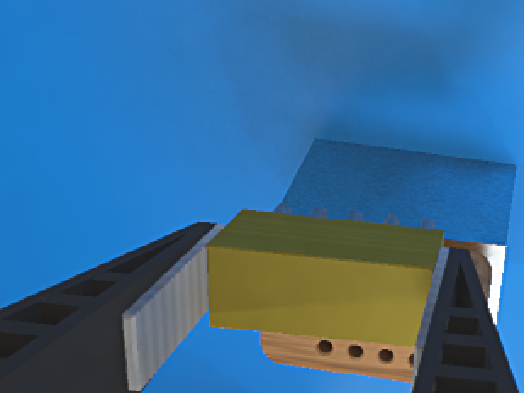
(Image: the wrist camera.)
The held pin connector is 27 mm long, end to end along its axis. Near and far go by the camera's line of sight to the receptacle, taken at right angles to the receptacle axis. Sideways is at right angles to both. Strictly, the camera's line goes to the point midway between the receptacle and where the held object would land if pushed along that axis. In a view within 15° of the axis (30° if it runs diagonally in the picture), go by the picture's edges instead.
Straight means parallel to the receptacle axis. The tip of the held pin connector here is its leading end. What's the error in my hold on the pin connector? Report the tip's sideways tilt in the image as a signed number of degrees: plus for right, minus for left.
-2°
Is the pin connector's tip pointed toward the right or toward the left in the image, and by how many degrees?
Toward the left, 2°
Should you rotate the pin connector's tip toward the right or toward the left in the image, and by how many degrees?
Toward the right, 2°
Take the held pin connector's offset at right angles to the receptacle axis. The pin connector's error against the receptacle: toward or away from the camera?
Toward
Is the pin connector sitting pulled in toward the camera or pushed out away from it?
Pulled in toward the camera, 31.9 mm.
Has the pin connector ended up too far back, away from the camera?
No
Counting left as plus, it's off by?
18.1 mm
